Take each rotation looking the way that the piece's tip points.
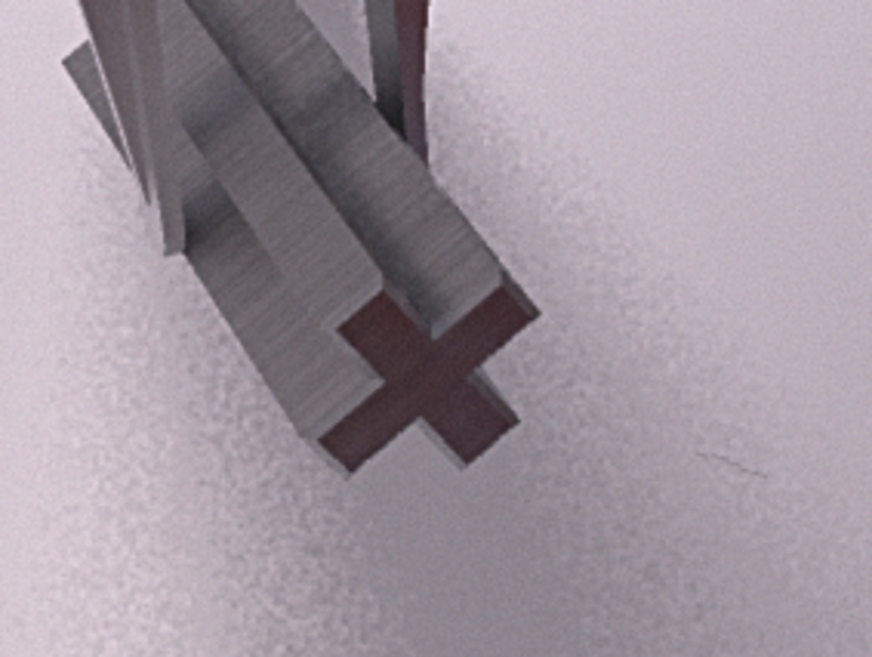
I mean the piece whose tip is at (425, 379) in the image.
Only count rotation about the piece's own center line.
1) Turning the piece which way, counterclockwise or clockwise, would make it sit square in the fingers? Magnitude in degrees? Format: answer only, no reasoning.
Counterclockwise, 31°

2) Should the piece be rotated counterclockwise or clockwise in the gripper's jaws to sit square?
Counterclockwise

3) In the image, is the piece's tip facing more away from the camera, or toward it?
Toward
